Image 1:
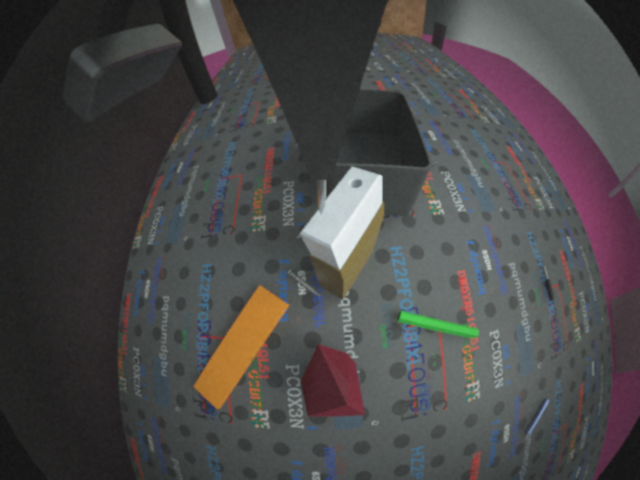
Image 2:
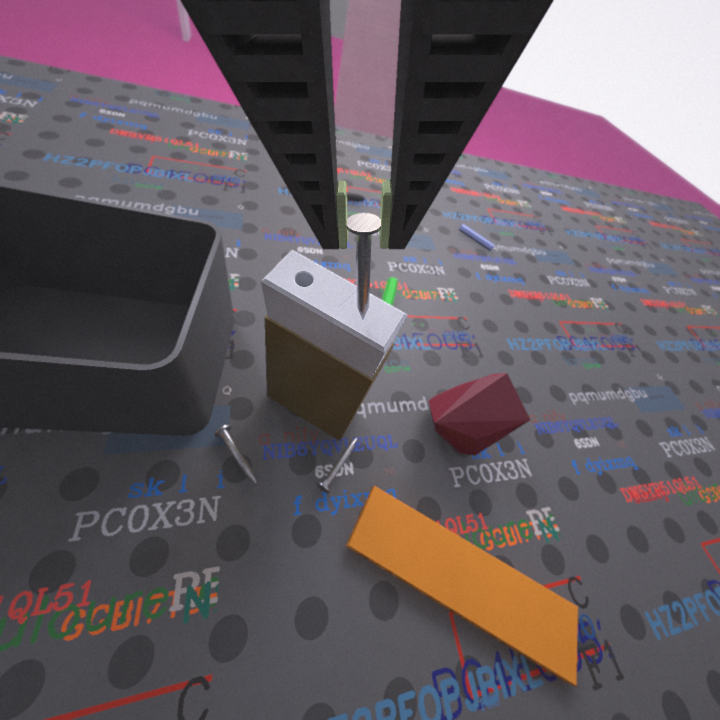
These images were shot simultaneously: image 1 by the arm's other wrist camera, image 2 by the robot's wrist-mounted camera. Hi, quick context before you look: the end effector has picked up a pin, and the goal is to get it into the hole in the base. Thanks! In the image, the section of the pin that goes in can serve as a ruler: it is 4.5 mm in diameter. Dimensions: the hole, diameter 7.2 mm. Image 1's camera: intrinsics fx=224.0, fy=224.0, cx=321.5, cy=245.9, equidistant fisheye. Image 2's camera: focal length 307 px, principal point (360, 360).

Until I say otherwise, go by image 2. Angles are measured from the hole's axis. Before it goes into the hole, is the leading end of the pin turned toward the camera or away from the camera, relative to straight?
toward
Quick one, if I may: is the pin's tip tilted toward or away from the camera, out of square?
Toward
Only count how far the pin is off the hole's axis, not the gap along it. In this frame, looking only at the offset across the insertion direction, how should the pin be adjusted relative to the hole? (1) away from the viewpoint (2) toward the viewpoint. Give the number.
1
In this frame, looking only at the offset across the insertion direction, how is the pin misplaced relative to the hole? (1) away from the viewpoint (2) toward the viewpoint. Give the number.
2
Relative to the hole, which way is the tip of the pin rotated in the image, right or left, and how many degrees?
Right, 10 degrees
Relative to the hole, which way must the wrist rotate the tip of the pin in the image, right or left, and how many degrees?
Left, 10 degrees
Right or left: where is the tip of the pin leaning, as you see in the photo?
right
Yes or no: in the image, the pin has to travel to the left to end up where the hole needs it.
Yes
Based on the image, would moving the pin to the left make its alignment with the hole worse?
No
